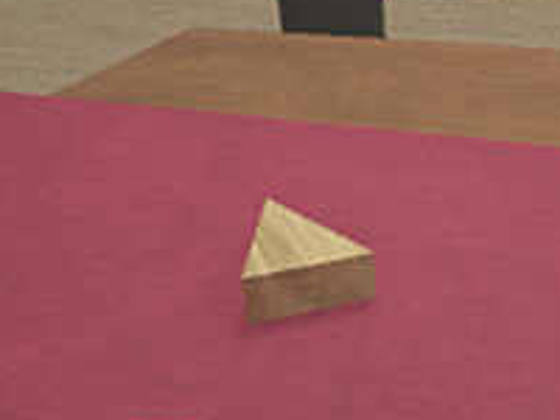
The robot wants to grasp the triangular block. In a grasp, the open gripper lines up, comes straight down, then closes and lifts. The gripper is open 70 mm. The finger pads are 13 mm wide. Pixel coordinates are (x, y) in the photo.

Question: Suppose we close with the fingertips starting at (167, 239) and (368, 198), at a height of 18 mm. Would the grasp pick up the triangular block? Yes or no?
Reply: No
